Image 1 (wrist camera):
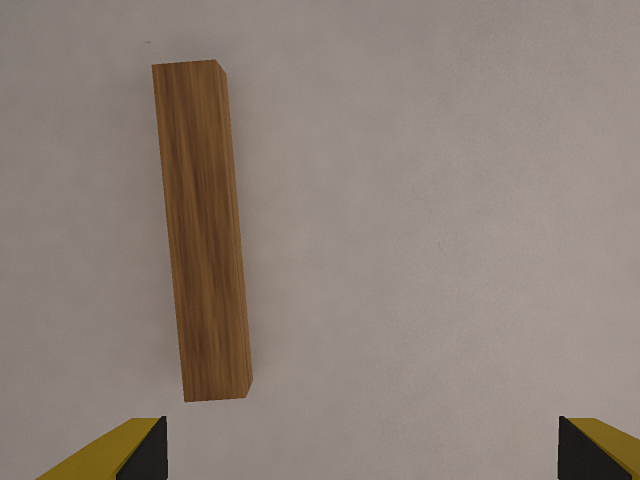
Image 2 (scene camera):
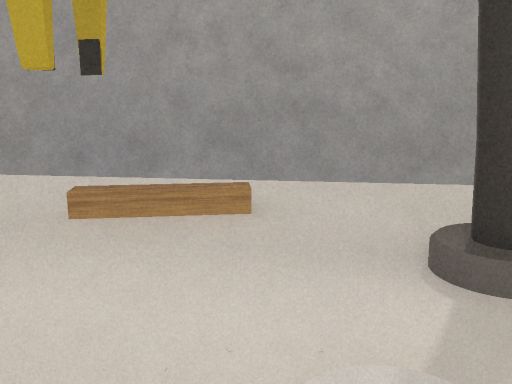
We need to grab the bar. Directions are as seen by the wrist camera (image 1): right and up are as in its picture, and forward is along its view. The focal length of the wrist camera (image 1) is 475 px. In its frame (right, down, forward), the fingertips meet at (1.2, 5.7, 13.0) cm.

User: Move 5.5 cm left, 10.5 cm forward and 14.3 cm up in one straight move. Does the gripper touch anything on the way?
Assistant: No.

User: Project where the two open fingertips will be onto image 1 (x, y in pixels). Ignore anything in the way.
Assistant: (125, 66) and (341, 64)

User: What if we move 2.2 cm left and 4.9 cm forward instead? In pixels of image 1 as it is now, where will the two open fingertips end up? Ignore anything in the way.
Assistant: (151, 390) and (434, 390)

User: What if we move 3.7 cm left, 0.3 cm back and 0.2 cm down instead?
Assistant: (24, 457) and (423, 458)

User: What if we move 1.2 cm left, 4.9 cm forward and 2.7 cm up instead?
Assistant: (176, 320) and (459, 319)

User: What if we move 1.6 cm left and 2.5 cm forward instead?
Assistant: (144, 412) and (470, 413)
